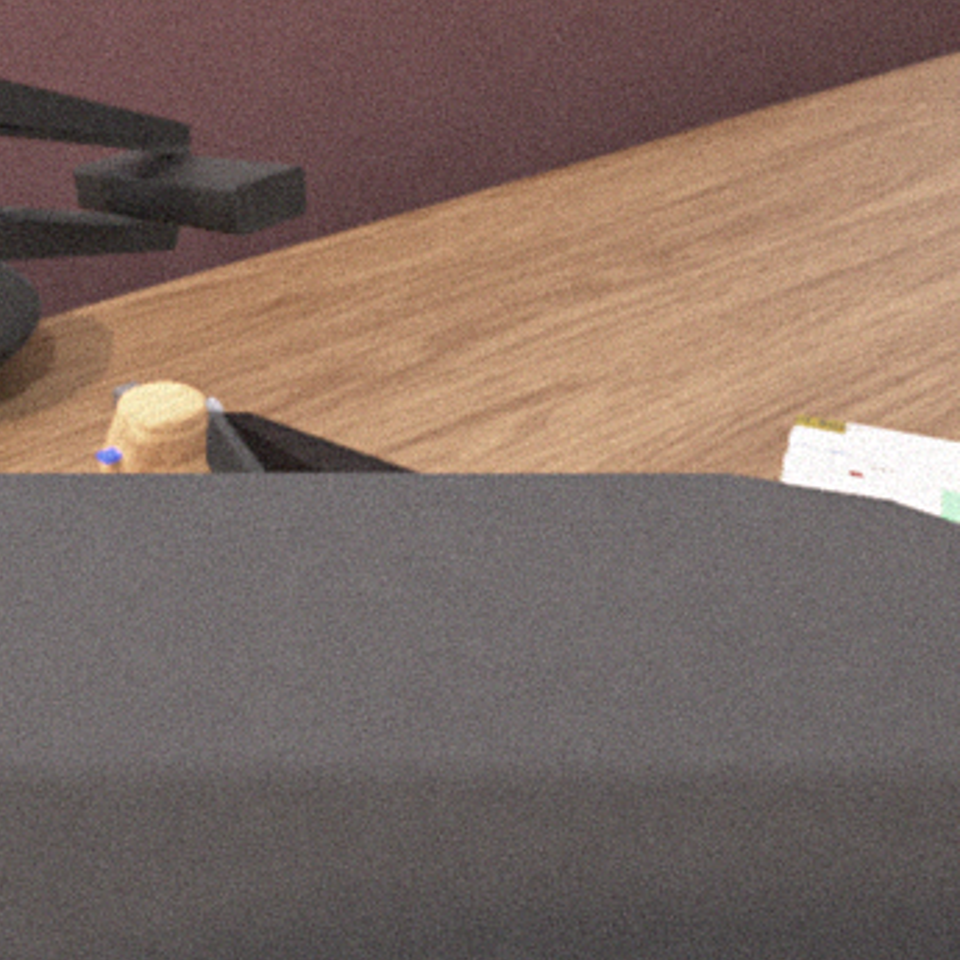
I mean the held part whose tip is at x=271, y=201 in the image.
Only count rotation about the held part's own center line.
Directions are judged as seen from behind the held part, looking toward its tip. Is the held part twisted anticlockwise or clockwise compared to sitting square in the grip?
Clockwise

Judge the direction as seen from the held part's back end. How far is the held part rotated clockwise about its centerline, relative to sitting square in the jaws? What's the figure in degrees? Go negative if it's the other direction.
18

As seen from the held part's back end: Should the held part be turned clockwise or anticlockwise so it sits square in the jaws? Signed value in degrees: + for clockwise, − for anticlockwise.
-18

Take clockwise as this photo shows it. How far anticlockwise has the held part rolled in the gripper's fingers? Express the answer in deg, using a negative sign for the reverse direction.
18
